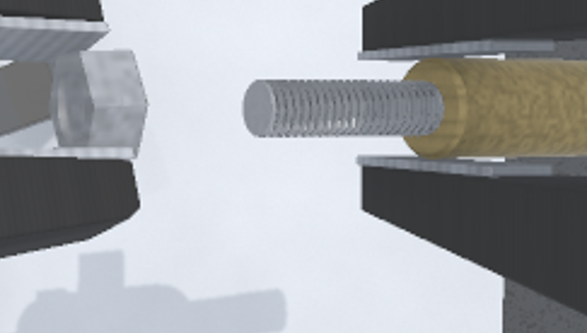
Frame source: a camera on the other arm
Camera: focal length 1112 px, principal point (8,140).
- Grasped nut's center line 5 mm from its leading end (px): (71,107)
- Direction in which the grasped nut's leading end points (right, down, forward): [0.95, -0.06, 0.30]
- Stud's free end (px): (257,108)
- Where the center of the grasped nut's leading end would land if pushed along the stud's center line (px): (293,104)
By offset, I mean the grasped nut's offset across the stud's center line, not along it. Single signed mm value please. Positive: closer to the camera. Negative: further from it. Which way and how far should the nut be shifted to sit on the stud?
-6
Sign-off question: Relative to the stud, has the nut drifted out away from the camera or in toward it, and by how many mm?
In toward the camera, 6 mm
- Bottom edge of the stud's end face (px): (257,137)
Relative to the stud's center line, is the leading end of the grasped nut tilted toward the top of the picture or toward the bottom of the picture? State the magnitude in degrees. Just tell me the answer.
3 degrees up
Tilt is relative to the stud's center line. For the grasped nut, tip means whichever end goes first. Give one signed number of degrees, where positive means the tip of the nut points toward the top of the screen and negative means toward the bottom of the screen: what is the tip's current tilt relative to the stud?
3
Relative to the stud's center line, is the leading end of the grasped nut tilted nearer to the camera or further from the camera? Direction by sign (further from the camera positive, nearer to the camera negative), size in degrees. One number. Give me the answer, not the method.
-2
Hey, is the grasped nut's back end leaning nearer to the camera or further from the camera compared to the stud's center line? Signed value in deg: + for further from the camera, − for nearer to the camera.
2
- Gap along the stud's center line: 18 mm
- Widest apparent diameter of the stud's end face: 57 px
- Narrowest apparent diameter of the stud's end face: 31 px
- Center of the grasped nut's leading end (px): (123,104)
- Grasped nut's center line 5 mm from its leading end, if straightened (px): (72,104)
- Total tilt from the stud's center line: 4 degrees
